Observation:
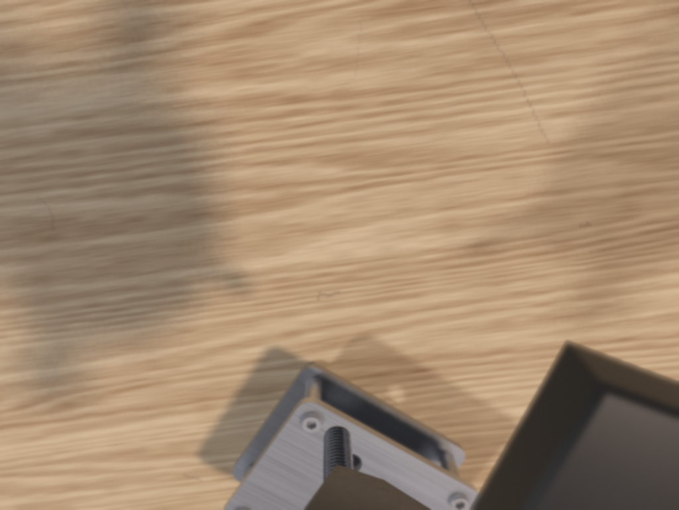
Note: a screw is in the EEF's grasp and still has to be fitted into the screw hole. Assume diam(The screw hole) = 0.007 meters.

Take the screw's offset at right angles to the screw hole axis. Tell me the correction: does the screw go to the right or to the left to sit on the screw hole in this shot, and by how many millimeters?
To the right, 2.8 millimeters

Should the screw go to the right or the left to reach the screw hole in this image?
The right

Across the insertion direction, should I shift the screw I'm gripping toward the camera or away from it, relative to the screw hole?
I should shift it away from the camera.

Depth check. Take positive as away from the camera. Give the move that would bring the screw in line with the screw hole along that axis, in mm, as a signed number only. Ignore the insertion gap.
+32.0

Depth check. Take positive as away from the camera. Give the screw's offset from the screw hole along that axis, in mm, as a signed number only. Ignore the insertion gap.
-32.0
